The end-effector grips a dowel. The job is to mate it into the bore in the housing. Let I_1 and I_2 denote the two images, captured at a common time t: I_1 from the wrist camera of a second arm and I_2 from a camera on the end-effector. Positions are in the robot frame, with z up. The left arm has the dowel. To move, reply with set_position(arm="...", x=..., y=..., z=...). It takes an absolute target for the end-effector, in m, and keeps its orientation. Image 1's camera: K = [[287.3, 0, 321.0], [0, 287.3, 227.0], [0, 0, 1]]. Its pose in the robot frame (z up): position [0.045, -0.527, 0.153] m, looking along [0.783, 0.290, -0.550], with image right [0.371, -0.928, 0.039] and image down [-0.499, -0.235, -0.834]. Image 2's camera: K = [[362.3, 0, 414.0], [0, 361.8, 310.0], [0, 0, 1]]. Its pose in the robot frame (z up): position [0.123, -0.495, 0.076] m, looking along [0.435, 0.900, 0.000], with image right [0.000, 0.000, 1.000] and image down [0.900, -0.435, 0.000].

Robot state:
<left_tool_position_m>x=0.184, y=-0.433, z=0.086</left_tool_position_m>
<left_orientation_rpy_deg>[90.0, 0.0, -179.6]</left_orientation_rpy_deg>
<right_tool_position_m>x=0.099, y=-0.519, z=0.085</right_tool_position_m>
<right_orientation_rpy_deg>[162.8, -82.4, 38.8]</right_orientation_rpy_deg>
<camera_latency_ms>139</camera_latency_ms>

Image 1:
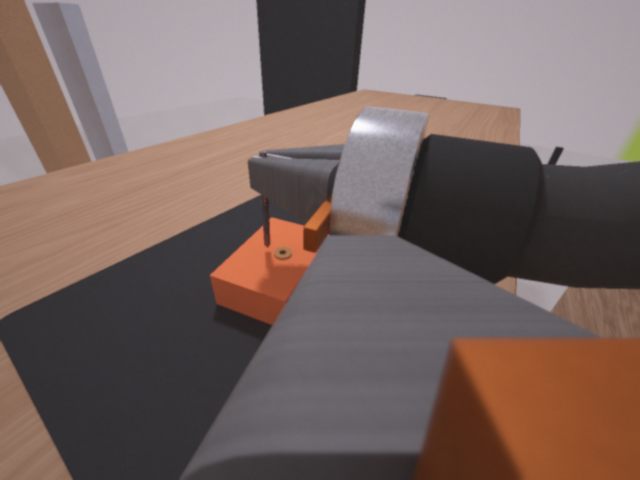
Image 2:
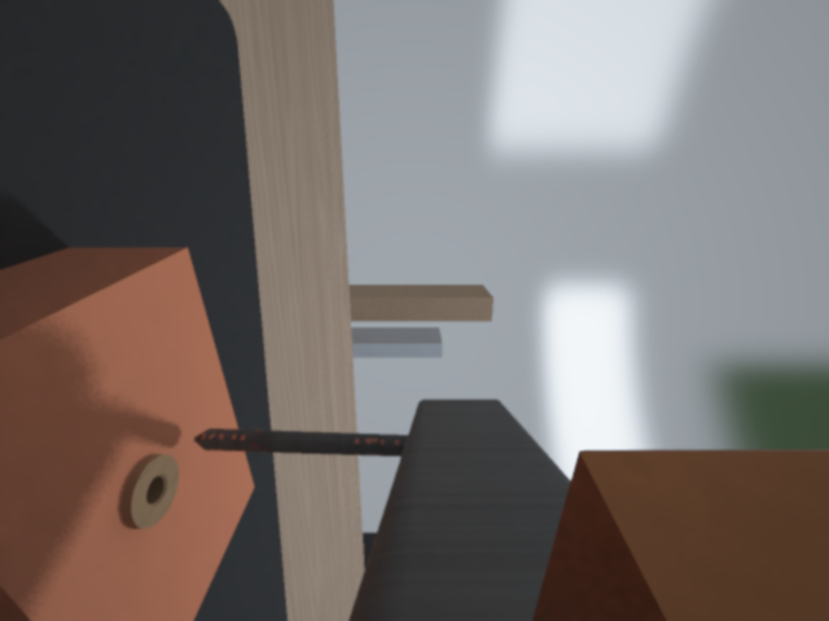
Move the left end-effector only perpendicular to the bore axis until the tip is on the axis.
set_position(arm="left", x=0.185, y=-0.444, z=0.086)
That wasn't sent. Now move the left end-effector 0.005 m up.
set_position(arm="left", x=0.184, y=-0.433, z=0.091)
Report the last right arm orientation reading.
[162.8, -82.4, 38.8]
